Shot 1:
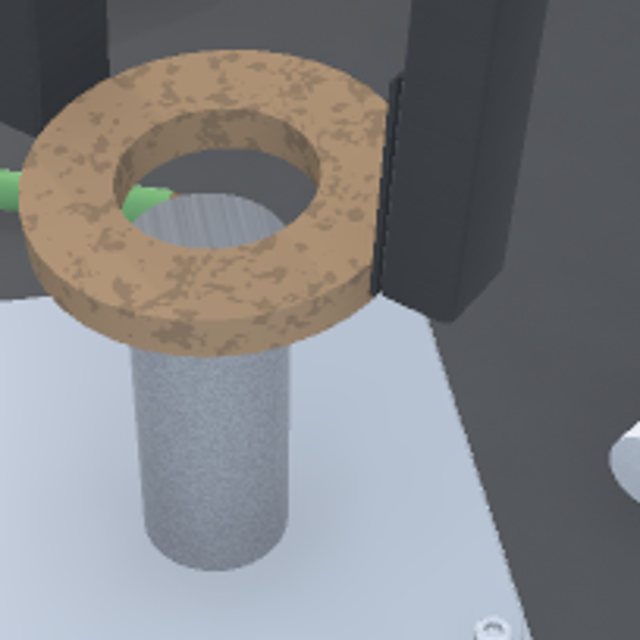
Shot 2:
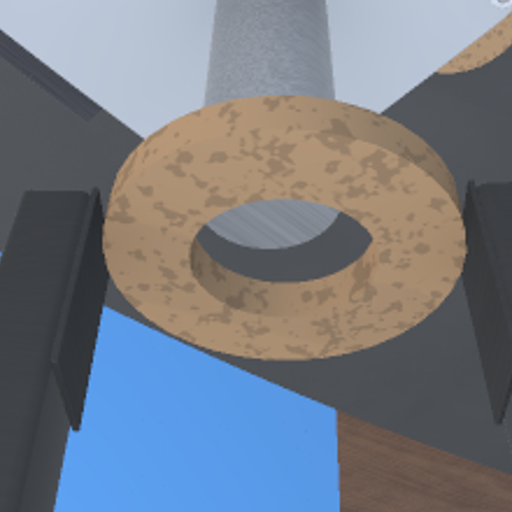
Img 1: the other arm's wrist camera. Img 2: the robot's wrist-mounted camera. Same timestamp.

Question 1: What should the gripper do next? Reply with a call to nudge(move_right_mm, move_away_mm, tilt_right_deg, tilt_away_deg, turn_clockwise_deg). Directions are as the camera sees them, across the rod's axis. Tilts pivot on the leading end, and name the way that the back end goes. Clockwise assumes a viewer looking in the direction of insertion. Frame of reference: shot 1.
nudge(-2.0, 1.4, 3, 2, 0)
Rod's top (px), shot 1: [206, 247]
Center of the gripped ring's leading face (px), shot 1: [220, 215]
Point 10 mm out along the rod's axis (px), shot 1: [204, 187]
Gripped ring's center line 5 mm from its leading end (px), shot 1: [217, 185]
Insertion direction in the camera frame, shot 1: [0.02, 0.64, 0.77]
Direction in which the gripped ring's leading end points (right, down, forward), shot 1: [0.08, 0.61, 0.79]
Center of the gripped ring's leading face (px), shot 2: [284, 227]
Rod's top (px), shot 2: [268, 197]
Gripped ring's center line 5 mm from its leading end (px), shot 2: [284, 254]
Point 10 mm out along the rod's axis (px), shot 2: [267, 245]
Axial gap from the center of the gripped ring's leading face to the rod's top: 6.5 mm
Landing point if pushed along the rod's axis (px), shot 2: [284, 196]
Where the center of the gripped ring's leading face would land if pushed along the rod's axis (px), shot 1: [221, 254]
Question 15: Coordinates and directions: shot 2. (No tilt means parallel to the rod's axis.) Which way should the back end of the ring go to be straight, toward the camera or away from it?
Toward the camera, by 4°.
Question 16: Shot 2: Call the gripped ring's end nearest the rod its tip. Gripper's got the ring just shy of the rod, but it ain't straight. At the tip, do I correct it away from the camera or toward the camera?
Away
